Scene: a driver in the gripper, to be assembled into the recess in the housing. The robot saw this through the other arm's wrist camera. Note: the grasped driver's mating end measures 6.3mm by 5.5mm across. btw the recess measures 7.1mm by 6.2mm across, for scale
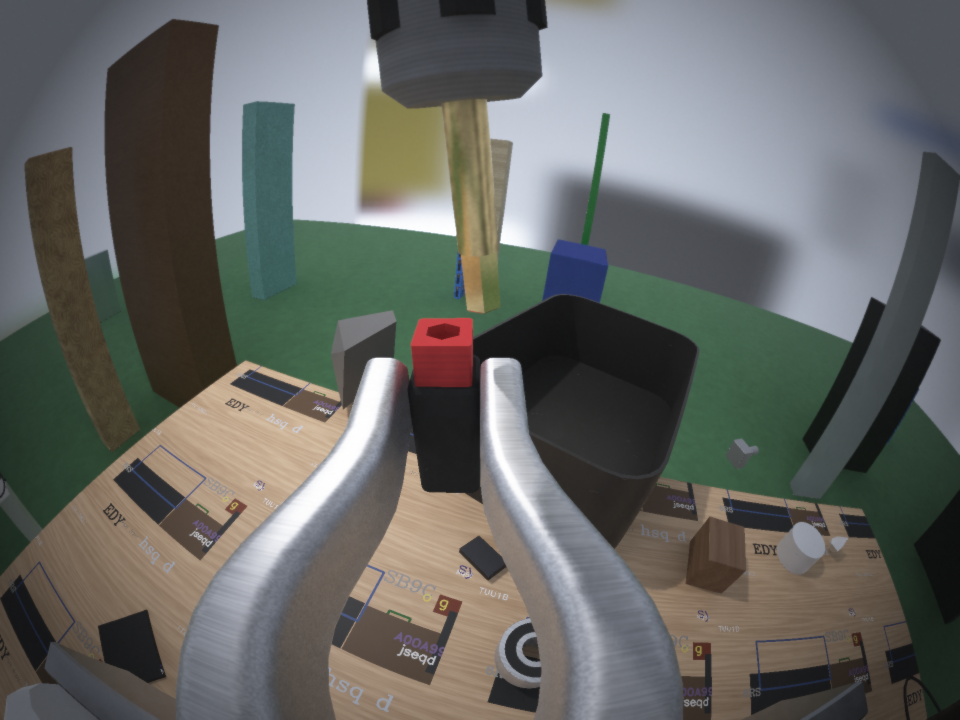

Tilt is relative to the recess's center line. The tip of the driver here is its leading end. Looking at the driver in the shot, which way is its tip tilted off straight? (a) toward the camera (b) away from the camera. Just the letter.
b
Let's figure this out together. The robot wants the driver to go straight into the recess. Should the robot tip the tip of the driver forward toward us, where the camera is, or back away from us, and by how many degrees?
Forward toward us, 5 degrees.
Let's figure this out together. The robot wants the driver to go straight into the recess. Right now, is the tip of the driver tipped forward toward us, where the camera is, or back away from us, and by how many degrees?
Back away from us, 5 degrees.
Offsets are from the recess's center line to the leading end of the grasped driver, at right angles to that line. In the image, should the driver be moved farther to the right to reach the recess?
No
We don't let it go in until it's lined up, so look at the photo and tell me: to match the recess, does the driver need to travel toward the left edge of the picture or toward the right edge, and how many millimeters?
Toward the left edge, 7.2 mm
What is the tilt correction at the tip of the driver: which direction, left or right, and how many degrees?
Left, 5°
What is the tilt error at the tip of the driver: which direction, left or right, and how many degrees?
Right, 5°
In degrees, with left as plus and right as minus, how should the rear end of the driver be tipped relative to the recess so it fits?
-5°
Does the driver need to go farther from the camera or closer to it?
Farther from the camera, by 5.2 mm.
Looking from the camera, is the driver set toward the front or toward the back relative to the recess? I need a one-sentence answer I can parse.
It is set toward the front.
